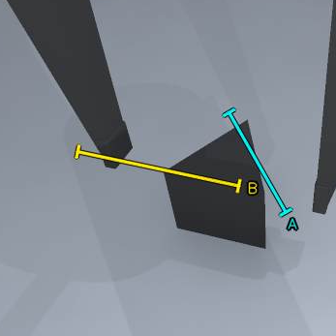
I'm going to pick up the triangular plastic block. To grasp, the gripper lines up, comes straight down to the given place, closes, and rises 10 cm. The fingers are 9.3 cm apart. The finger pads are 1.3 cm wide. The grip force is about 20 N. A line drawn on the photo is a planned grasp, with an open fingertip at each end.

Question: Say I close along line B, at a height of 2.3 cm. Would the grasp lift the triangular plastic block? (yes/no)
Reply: no
